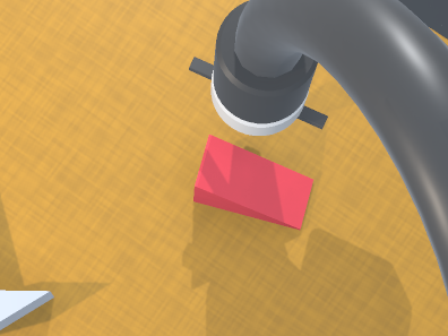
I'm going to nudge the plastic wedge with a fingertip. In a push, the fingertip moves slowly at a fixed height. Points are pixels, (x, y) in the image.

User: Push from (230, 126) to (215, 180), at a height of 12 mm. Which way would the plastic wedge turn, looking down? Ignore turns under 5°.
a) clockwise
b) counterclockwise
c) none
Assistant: b
